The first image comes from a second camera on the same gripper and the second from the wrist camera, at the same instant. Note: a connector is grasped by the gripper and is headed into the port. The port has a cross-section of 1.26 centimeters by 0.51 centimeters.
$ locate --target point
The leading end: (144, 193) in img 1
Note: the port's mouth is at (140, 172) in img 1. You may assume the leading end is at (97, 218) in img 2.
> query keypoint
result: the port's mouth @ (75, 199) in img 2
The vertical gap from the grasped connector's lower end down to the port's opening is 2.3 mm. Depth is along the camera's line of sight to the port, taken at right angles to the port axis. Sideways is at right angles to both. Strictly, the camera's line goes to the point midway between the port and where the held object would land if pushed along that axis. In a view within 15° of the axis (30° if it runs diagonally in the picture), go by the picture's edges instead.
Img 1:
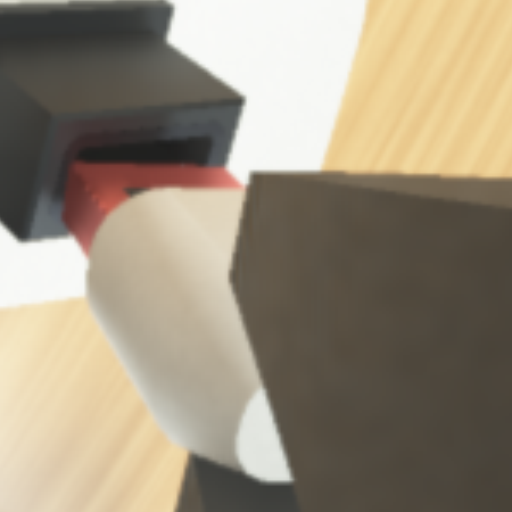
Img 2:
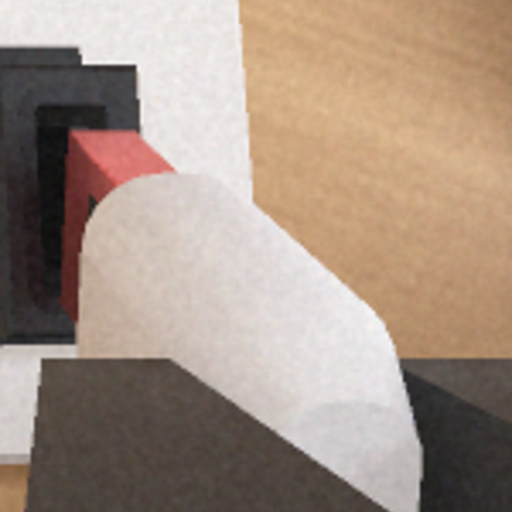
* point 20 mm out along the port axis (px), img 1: (313, 318)
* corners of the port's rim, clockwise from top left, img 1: (77, 147), (215, 134), (197, 194), (61, 211)
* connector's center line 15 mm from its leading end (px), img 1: (214, 281)
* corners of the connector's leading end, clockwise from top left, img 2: (67, 129), (136, 129), (127, 305), (58, 305)
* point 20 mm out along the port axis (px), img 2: (238, 213)
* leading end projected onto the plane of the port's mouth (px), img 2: (81, 216)
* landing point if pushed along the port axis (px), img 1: (127, 178)

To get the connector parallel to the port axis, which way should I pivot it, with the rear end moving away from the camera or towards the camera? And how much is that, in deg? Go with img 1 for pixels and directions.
away, 20 degrees

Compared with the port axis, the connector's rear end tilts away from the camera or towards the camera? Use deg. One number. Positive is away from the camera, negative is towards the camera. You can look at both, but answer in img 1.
-20

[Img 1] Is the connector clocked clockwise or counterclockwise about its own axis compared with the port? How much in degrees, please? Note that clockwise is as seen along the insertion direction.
counterclockwise, 1 degree

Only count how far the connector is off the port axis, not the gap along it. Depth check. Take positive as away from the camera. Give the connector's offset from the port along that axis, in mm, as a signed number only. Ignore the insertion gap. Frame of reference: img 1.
-1

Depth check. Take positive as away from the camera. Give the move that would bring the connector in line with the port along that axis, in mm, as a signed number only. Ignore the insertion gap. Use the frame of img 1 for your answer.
+1
